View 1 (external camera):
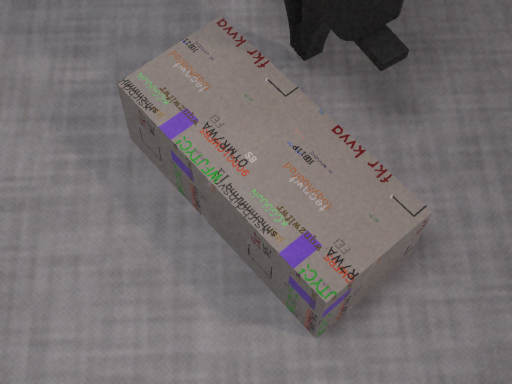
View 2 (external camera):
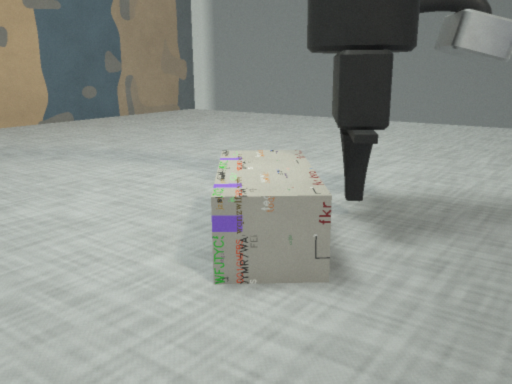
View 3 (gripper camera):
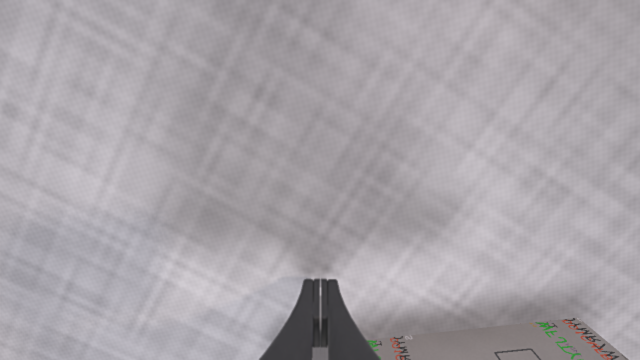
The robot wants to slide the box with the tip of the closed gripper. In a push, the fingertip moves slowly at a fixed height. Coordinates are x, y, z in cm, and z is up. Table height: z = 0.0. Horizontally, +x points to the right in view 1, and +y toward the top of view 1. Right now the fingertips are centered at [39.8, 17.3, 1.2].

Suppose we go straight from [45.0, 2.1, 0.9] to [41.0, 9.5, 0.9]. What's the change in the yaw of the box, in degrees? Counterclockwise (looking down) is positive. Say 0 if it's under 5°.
16

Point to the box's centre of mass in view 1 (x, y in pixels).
[266, 171]
